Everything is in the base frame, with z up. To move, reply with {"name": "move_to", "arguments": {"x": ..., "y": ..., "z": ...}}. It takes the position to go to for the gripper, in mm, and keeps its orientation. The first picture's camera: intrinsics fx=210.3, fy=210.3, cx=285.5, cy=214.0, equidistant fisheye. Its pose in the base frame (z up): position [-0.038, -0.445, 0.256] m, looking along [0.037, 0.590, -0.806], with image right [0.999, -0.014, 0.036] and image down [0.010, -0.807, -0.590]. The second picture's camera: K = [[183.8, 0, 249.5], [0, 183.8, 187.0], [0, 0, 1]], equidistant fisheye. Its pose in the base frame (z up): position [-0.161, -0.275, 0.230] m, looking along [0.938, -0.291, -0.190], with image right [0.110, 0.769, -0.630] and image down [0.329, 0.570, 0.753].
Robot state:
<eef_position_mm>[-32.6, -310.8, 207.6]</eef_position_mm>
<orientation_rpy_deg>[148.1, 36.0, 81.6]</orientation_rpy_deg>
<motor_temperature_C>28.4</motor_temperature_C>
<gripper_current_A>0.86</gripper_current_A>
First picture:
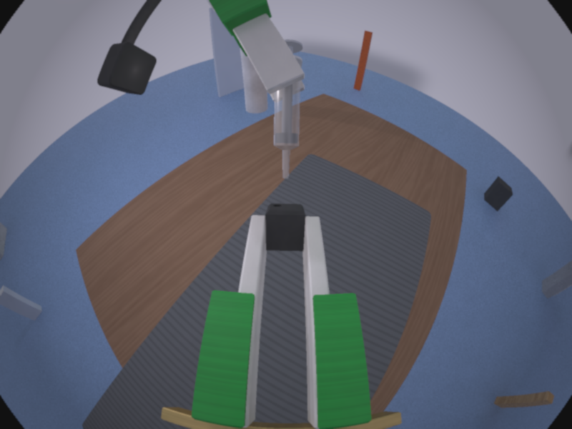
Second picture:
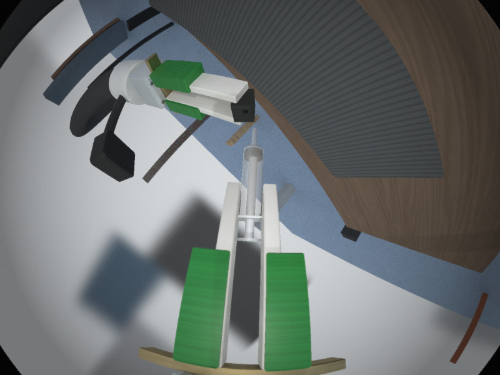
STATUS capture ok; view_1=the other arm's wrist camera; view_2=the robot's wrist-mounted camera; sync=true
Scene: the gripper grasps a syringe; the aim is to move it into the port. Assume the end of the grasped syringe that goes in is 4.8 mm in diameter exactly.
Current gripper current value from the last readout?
0.86 A
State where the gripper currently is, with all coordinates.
[-32.6, -310.8, 207.6]
